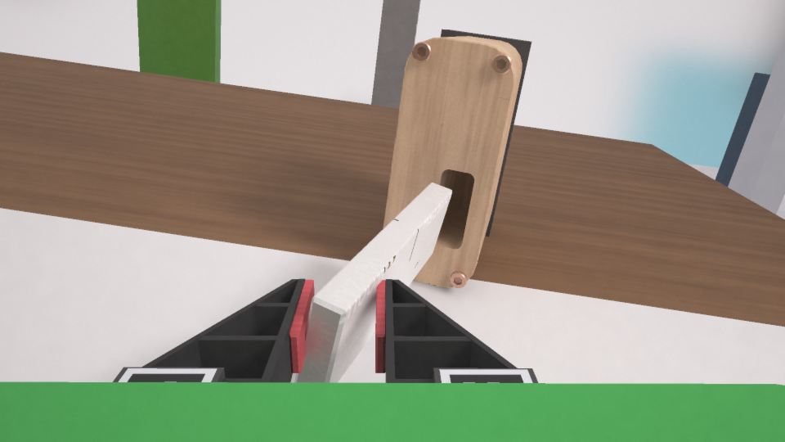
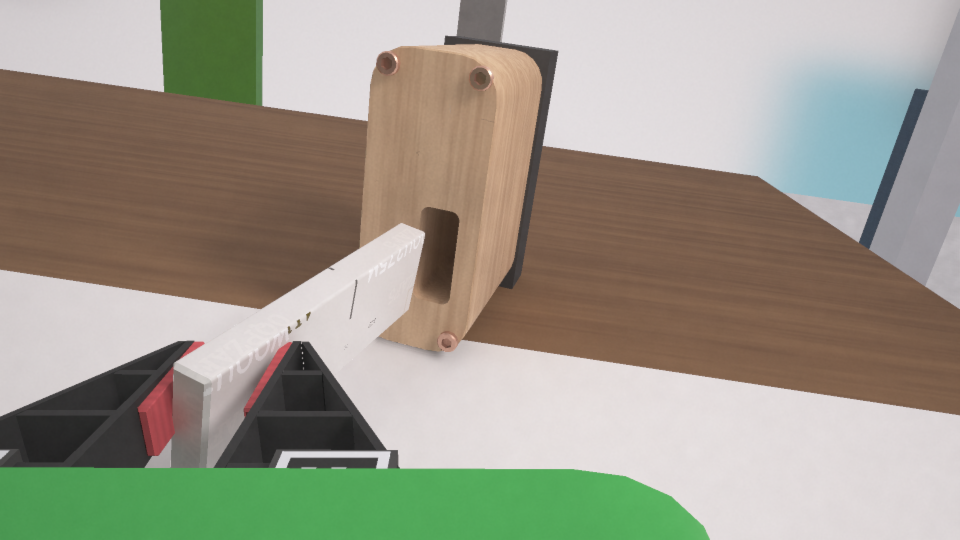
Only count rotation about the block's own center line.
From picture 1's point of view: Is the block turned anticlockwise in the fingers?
No
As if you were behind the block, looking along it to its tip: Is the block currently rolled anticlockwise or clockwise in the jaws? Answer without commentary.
Clockwise
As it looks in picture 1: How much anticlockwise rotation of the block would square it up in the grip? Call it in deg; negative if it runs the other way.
+13.8
